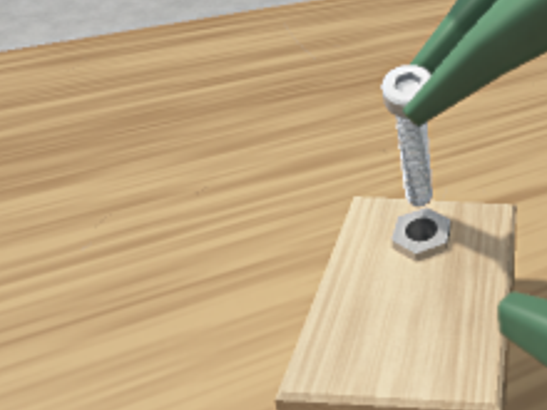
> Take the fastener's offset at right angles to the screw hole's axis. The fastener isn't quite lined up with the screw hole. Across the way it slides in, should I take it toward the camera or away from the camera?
toward

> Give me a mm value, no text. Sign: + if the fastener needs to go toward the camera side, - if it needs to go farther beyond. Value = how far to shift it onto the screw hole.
5.6

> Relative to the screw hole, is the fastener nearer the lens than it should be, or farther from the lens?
Farther

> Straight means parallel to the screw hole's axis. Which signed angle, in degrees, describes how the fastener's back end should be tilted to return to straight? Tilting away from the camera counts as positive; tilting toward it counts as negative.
+18°

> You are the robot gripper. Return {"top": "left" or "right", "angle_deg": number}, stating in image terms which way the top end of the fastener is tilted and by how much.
{"top": "left", "angle_deg": 2}

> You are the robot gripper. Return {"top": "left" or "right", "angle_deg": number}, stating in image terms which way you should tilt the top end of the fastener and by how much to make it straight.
{"top": "right", "angle_deg": 2}
